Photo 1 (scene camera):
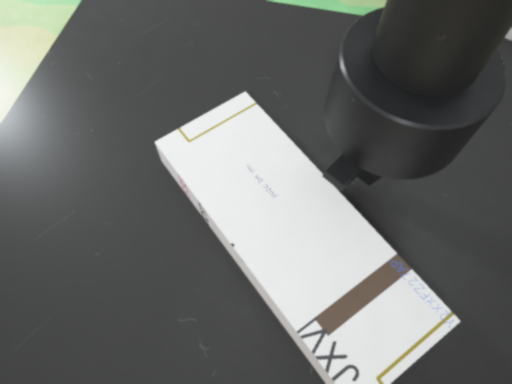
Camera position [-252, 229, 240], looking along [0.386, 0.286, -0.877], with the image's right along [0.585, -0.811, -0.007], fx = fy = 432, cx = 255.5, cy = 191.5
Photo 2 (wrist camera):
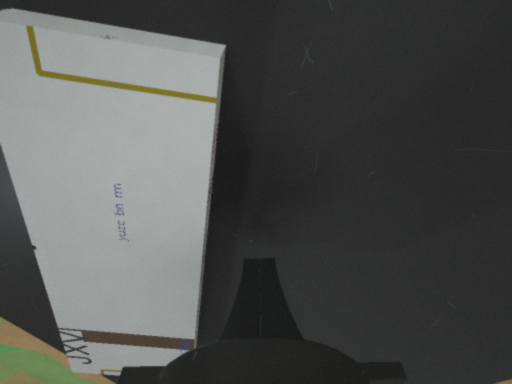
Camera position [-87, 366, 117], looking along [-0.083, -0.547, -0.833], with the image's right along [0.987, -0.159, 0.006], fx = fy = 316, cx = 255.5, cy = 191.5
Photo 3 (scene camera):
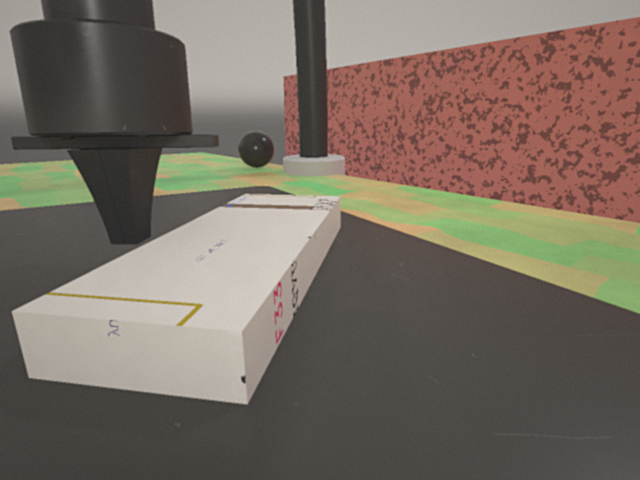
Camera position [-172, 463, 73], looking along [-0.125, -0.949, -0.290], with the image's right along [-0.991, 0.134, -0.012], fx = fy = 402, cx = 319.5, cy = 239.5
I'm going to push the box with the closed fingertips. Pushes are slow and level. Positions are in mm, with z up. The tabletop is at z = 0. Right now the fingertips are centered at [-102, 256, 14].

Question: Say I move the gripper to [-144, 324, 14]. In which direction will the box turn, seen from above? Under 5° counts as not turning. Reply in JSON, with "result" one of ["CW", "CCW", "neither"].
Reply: {"result": "CCW"}

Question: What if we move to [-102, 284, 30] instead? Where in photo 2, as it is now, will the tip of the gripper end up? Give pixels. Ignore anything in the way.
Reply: [248, 247]

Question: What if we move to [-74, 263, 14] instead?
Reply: [319, 249]

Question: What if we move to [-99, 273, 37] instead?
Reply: [262, 280]
